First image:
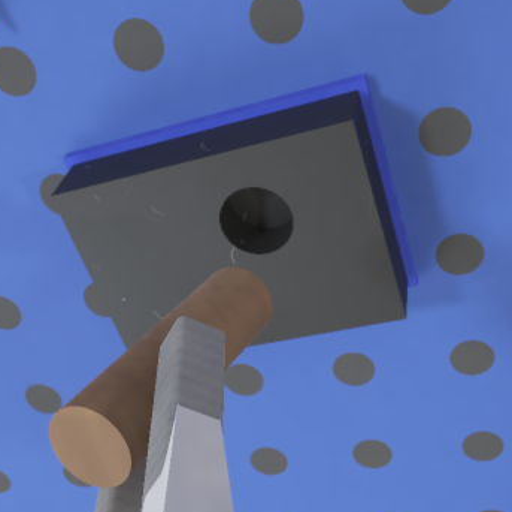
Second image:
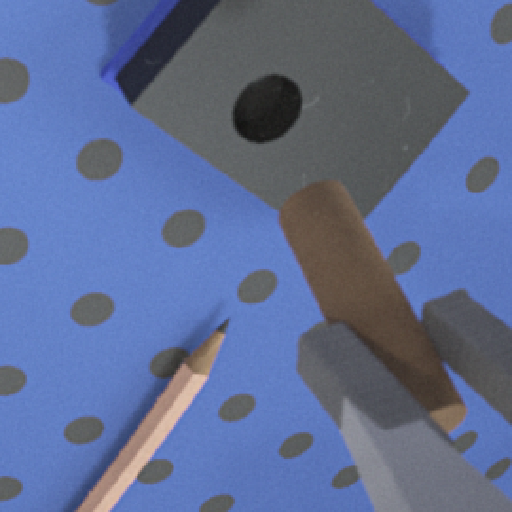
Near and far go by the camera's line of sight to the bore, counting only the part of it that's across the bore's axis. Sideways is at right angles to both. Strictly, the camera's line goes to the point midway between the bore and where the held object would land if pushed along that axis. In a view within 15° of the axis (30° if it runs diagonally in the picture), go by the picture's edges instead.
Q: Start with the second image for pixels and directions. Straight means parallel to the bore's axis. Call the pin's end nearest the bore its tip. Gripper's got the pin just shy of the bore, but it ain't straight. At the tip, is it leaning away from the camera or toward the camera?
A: Toward
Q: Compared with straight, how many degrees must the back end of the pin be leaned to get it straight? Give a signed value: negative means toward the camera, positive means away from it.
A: -14°
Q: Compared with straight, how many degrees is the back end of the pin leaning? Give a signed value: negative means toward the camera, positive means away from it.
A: +14°
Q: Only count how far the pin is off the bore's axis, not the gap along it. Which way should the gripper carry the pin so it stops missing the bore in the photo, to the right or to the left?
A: It should carry it to the right.
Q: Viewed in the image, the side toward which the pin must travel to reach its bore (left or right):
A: Right
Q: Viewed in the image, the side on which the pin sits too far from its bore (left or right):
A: Left
